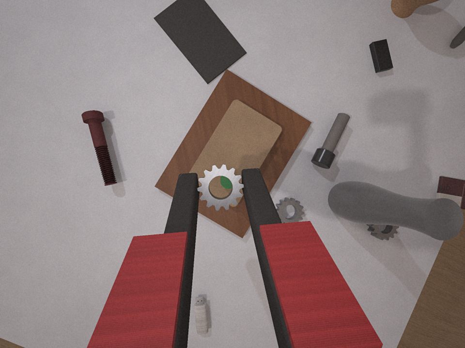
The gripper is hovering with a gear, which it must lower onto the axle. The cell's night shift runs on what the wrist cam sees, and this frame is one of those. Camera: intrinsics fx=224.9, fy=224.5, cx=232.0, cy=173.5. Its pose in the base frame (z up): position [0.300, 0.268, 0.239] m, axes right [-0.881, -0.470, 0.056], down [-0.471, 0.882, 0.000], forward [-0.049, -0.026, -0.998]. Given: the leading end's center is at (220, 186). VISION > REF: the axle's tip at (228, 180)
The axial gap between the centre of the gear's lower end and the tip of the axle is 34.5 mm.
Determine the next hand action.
Tilt the gear's back end 2° up in the image, pivoting on its leading end. Shift the gear 6.7 mm right and 2.7 mm up in the image. Then guide it straight on.
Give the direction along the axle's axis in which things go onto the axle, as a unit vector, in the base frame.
[0.00, 0.00, -1.00]
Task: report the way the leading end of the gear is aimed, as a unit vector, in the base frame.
[0.02, -0.03, -1.00]
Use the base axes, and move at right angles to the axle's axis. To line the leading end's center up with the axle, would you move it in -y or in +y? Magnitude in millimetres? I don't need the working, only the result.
5.5 mm -y
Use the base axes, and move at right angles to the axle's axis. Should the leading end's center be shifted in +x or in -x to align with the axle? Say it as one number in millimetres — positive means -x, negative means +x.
4.6
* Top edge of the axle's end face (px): (228, 172)
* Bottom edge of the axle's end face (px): (228, 188)
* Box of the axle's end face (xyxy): [220, 172, 236, 188]
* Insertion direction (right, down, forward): [-0.06, 0.00, 1.00]
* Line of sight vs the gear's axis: 5°
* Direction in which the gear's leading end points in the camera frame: [-0.06, -0.04, 1.00]
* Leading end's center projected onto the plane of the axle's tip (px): (220, 184)
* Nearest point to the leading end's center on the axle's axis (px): (230, 182)
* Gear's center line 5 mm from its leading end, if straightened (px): (220, 186)
